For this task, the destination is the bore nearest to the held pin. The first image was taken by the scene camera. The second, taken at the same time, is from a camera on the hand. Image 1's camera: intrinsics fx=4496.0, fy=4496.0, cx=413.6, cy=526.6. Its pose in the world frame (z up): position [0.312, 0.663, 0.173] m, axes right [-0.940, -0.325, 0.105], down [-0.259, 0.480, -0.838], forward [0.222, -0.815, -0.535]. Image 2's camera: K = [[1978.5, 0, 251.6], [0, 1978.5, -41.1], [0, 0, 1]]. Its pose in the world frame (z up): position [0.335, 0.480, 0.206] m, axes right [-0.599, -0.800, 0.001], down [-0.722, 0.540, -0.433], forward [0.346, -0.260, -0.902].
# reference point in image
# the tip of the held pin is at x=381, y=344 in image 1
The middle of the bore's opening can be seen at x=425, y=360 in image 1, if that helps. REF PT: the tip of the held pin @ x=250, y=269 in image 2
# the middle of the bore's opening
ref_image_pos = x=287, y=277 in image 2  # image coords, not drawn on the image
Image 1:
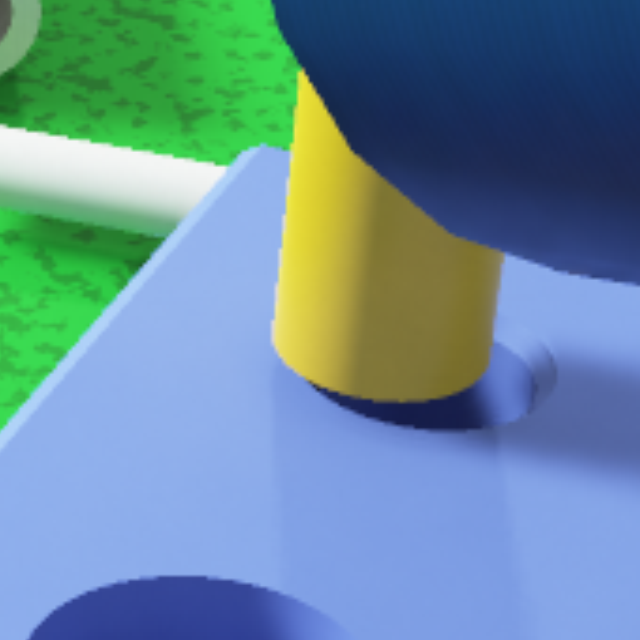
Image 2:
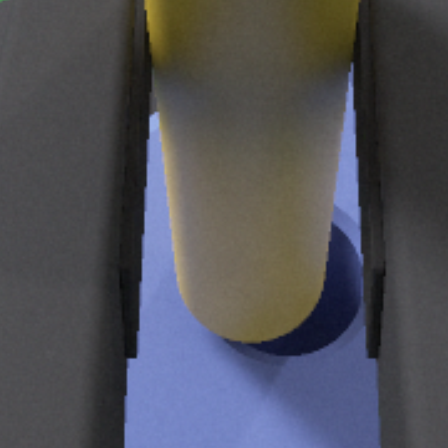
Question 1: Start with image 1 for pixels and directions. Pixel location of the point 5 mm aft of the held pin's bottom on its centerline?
x=391, y=267
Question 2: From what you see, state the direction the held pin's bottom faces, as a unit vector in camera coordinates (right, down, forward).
[-0.11, 0.84, 0.54]
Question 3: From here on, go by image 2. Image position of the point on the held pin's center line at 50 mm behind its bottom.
x=252, y=31
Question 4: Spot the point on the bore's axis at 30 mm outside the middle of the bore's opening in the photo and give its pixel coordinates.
x=294, y=154
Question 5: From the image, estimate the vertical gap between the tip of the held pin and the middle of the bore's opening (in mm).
1.8 mm
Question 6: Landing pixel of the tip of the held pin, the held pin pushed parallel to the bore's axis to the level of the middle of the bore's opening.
x=250, y=275
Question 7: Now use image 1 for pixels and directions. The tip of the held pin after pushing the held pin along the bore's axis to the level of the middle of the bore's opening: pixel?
x=378, y=370
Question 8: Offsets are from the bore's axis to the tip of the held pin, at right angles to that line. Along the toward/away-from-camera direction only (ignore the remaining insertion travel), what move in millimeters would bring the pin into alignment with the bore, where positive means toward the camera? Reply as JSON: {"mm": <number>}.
{"mm": -1.7}
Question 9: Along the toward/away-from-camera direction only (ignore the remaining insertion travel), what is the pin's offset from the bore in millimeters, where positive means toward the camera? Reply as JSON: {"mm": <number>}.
{"mm": 1.7}
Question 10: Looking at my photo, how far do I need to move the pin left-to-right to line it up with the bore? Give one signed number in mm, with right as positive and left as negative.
+2.6 mm
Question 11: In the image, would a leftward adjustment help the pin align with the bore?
No
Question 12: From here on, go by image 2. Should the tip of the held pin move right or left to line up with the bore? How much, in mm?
Right, 3.1 mm
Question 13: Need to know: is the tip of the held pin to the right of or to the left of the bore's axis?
Left
